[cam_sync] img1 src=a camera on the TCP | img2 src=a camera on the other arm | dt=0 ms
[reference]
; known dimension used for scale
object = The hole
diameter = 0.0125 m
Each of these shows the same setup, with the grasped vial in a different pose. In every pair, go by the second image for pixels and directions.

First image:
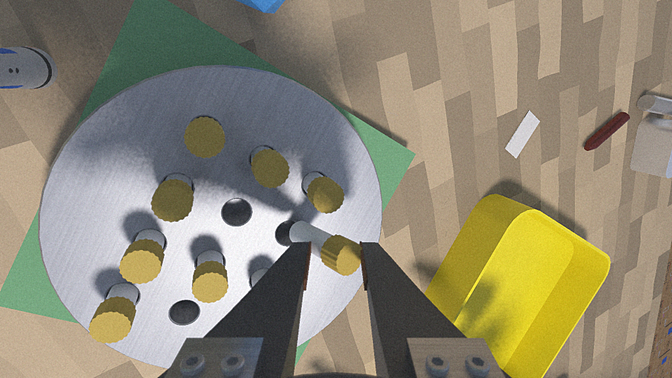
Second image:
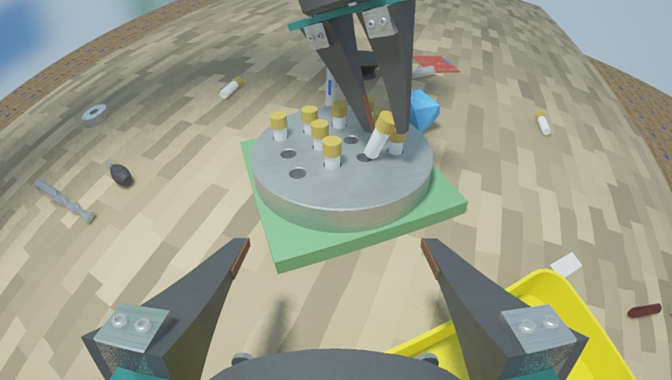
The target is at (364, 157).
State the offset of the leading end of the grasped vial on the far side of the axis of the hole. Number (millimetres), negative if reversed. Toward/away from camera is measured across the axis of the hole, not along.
-0.4

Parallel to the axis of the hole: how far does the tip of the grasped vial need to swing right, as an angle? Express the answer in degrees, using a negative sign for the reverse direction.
18

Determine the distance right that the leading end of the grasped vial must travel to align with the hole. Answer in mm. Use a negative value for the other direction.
-4.3

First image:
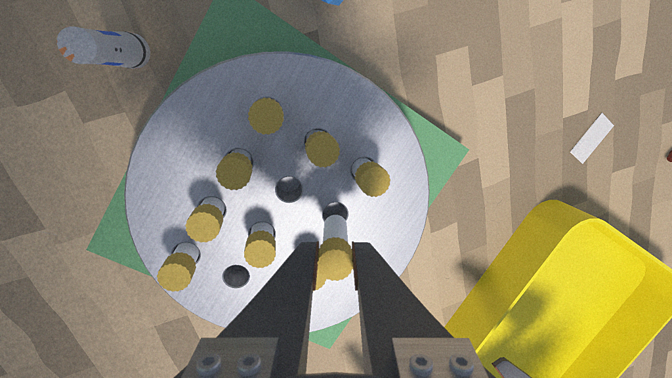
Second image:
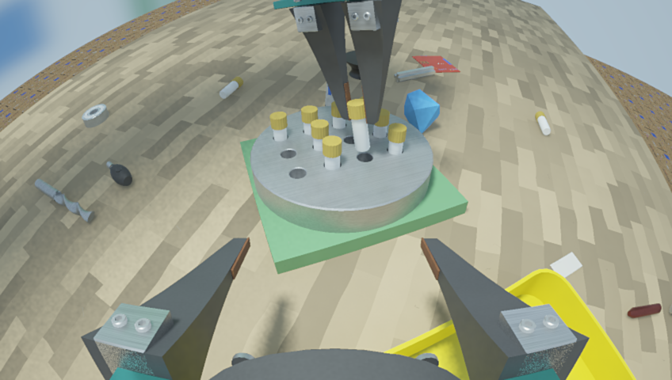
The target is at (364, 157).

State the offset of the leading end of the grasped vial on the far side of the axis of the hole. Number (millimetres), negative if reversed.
-0.9

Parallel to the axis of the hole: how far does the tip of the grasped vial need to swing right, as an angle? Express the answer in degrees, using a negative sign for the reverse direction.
-8

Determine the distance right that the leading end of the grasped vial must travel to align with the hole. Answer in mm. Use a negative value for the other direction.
2.0

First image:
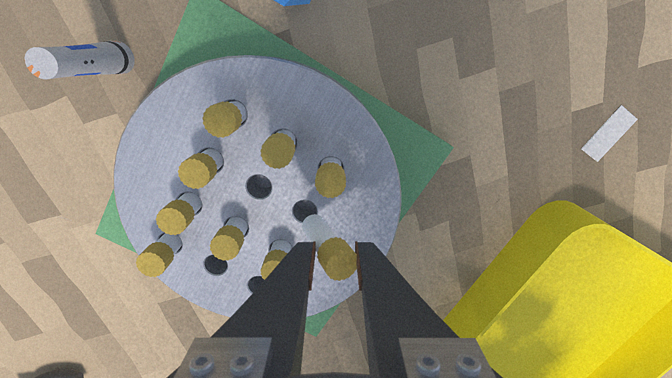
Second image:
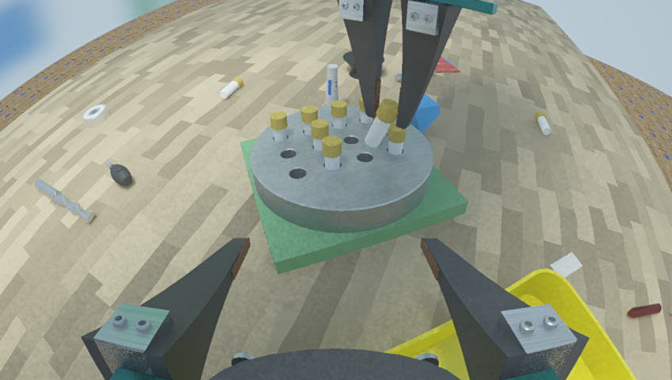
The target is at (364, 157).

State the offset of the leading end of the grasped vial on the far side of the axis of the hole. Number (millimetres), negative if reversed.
-2.3

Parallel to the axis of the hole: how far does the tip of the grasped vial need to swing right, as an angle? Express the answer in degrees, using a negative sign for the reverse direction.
18

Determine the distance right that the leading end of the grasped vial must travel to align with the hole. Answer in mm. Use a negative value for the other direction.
-4.3

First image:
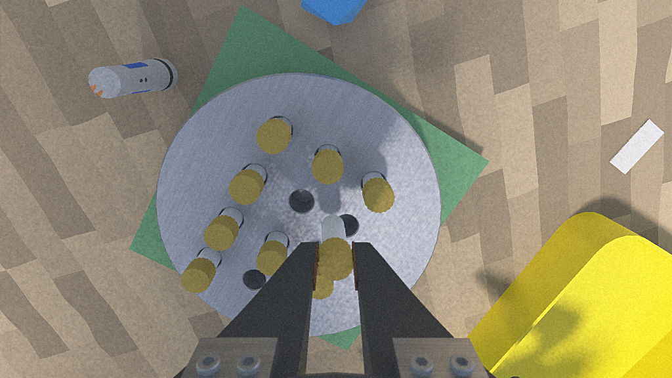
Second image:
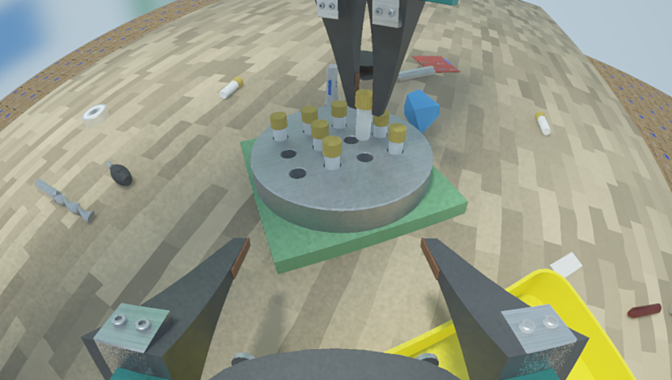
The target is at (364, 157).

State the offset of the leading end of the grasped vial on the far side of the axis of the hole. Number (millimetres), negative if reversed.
9.2

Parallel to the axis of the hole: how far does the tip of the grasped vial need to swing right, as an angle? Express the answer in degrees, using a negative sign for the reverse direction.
1

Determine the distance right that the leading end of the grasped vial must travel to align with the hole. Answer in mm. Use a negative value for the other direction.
2.6
